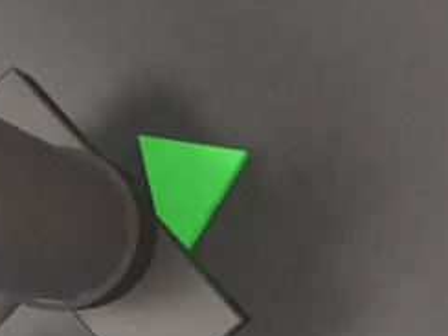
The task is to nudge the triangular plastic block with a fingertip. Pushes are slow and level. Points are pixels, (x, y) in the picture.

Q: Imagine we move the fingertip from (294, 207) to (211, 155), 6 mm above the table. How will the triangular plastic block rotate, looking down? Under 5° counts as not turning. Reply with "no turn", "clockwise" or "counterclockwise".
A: counterclockwise

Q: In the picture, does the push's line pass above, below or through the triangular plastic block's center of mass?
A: Above it

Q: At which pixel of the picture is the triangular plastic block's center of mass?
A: (186, 187)

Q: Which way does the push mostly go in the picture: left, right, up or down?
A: left
